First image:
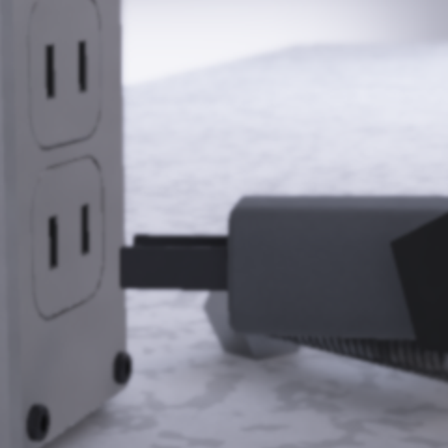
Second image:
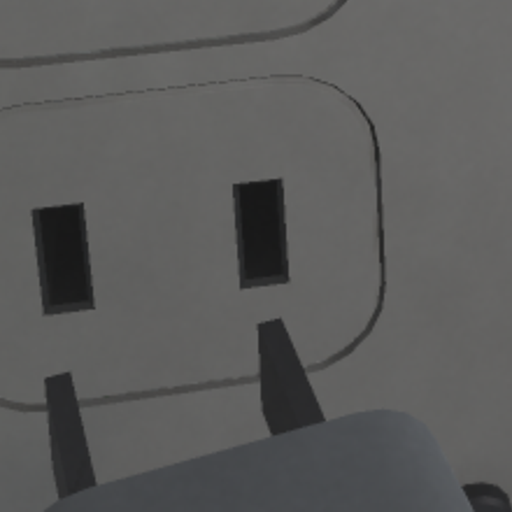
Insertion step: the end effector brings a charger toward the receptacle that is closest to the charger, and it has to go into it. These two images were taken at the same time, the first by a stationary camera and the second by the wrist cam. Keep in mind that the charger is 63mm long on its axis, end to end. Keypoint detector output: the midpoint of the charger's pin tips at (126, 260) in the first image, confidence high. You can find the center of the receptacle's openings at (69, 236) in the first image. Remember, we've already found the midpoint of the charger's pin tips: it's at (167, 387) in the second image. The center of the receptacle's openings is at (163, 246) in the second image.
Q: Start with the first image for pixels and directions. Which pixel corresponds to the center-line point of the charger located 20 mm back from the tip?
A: (260, 262)

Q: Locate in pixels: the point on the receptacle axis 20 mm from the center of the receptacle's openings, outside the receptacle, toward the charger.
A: (194, 242)

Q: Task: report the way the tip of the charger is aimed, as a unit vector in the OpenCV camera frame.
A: [-0.96, 0.00, 0.27]

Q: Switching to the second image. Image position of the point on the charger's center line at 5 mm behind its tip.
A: (184, 442)

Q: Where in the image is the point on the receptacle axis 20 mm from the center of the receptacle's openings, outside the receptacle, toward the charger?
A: (161, 474)

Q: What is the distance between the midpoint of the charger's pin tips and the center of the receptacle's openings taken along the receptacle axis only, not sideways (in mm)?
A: 9.3

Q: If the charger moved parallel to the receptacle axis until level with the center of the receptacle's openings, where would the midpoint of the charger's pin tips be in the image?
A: (167, 290)

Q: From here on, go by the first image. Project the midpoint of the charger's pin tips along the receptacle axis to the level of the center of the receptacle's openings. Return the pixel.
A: (70, 257)

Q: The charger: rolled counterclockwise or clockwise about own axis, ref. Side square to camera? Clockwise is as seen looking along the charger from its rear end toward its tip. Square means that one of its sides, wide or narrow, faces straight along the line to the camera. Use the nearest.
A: counterclockwise

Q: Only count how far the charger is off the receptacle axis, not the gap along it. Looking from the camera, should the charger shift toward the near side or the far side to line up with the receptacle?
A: Near side

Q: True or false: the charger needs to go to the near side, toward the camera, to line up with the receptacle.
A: True

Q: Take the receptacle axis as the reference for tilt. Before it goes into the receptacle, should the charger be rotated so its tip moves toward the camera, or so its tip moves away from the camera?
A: It should be rotated so its tip moves away from the camera.

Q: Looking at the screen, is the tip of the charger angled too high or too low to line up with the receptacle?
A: Too low

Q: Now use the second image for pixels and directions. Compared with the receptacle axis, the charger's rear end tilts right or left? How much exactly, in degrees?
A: 11° right

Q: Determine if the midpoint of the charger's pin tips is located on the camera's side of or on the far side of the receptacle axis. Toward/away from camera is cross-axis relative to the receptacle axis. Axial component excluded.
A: far side

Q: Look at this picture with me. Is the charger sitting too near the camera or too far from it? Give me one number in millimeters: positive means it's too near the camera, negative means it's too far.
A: -3.3 mm
